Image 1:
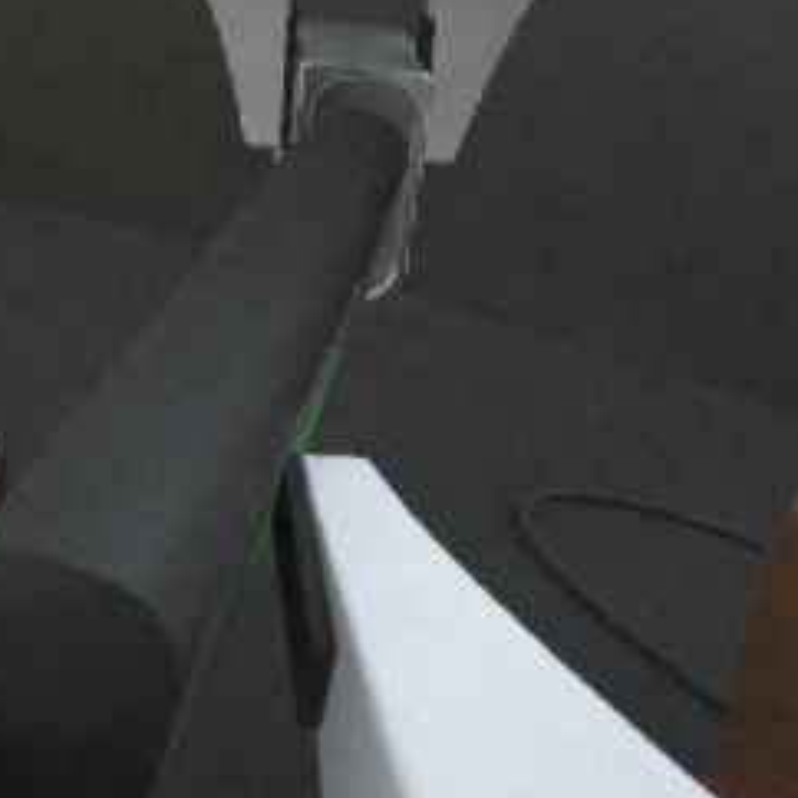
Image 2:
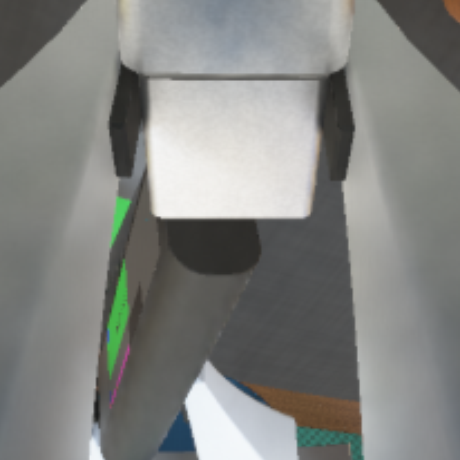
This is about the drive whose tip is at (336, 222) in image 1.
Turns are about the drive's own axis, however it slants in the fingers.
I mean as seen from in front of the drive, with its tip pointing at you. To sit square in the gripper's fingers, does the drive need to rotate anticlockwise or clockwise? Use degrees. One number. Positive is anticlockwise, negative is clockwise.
-8.0
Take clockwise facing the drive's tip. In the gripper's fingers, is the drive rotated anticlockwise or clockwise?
anticlockwise
